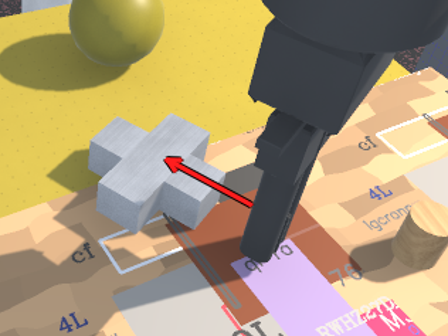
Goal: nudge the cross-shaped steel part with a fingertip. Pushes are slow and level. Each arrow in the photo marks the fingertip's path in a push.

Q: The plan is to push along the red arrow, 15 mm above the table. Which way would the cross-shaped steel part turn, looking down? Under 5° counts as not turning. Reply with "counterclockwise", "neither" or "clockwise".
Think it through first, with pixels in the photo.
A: The push goes from (250, 204) to (167, 159).
In the photo, it goes mostly left.
The center of mass is at (154, 170).
The push's line passes above the center of mass.
Pushing left, above the center of mass, turns it counterclockwise.
Answer: counterclockwise
